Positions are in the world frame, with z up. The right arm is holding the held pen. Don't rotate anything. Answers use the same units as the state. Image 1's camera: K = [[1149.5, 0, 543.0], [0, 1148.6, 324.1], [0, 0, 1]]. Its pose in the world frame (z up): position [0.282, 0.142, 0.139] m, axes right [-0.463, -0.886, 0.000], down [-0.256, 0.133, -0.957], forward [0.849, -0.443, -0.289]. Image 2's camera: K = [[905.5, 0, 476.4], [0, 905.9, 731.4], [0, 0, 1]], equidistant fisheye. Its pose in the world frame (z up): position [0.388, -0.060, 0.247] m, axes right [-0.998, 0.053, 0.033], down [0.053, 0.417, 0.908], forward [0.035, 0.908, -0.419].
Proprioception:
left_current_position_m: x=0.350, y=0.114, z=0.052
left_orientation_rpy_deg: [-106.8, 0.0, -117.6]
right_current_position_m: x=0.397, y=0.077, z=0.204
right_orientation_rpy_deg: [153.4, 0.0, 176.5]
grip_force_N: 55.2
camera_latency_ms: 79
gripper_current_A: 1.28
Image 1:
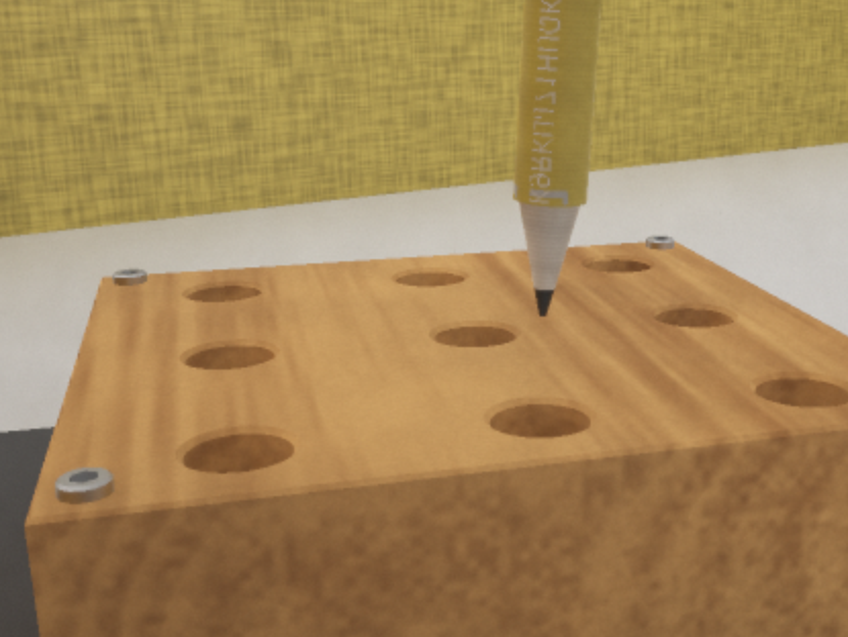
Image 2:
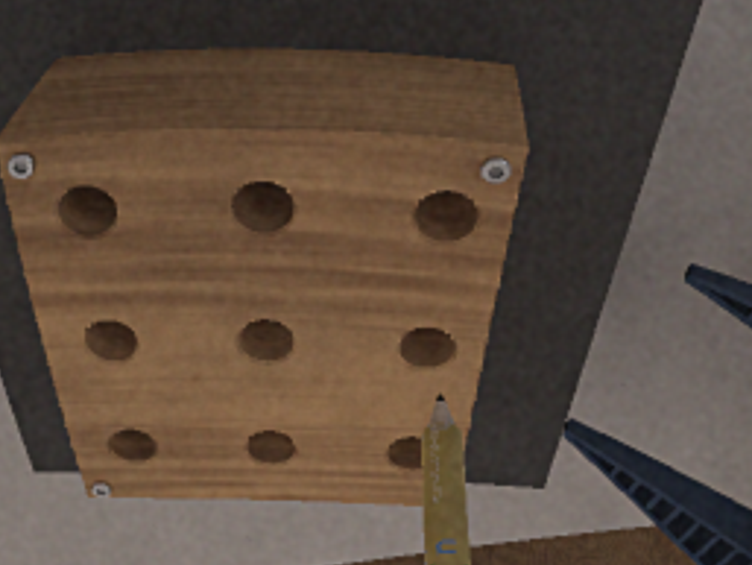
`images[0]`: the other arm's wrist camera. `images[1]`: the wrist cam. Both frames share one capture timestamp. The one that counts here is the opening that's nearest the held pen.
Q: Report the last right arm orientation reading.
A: [153.4, 0.0, 176.5]

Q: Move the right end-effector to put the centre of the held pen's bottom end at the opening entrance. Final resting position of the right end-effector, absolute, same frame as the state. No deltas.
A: x=0.400, y=0.076, z=0.190

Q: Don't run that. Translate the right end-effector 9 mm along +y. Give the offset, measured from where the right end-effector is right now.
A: x=0.000, y=0.009, z=0.000
